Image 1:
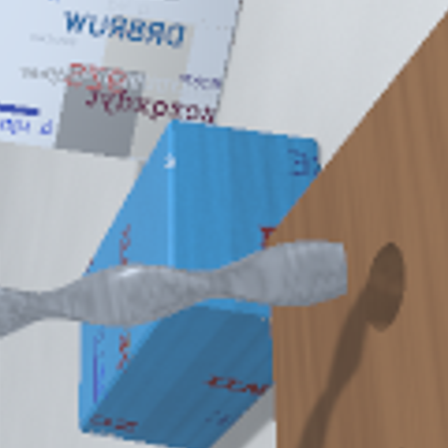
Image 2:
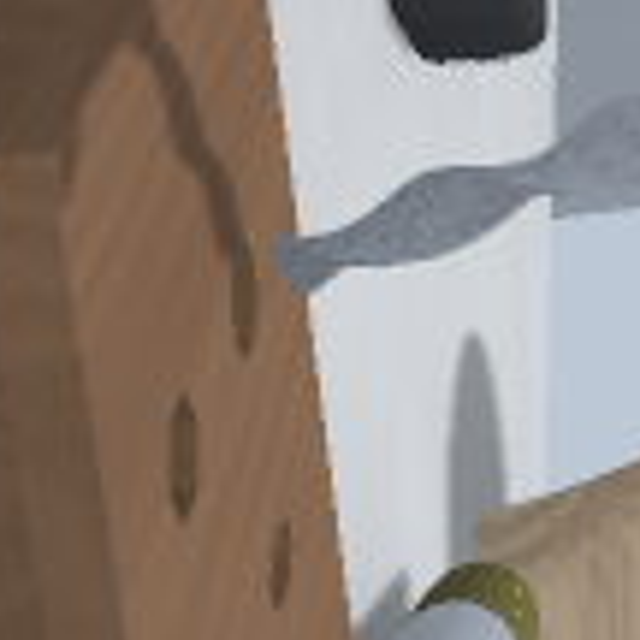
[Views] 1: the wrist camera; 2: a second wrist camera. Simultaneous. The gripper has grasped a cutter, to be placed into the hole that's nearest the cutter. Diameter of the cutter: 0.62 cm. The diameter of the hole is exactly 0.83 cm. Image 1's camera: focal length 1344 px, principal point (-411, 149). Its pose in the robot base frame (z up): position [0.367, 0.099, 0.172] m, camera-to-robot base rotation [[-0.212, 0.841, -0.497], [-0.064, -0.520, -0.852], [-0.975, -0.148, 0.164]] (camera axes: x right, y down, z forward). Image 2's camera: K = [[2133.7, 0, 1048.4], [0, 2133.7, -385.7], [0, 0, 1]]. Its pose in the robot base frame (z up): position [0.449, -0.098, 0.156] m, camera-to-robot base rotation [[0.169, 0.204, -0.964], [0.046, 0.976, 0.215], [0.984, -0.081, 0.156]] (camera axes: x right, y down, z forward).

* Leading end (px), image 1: (344, 268)
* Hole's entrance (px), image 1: (384, 287)
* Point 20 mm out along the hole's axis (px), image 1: (159, 252)
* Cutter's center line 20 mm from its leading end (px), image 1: (120, 296)
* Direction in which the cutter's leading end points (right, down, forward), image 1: [0.92, -0.17, -0.35]
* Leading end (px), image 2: (290, 266)
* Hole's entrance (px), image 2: (244, 298)
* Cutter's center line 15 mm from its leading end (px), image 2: (475, 198)
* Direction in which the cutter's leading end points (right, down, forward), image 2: [-0.93, 0.36, 0.08]
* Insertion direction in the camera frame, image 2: [-0.98, 0.08, -0.16]
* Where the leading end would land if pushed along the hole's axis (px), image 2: (247, 272)
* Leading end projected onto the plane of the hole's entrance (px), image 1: (378, 273)

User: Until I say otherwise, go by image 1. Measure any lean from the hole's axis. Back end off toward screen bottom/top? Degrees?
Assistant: Toward screen bottom, 18°

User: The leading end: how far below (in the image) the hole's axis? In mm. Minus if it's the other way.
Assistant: -1.2

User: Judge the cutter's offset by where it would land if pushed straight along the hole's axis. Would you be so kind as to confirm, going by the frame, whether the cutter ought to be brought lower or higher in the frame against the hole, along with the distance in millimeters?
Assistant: Lower, 1.2 mm

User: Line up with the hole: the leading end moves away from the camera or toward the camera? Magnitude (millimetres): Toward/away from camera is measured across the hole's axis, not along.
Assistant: 1.8 mm toward

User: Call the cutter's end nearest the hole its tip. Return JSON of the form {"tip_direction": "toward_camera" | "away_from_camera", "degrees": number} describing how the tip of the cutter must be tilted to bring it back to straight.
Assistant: {"tip_direction": "away_from_camera", "degrees": 12}

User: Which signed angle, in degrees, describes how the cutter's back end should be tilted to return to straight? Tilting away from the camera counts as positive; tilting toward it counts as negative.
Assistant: -12°

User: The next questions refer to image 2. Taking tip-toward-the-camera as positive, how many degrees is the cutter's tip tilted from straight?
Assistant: -18 degrees

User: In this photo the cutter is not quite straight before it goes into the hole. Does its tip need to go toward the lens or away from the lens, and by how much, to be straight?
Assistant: Toward the lens, 18°
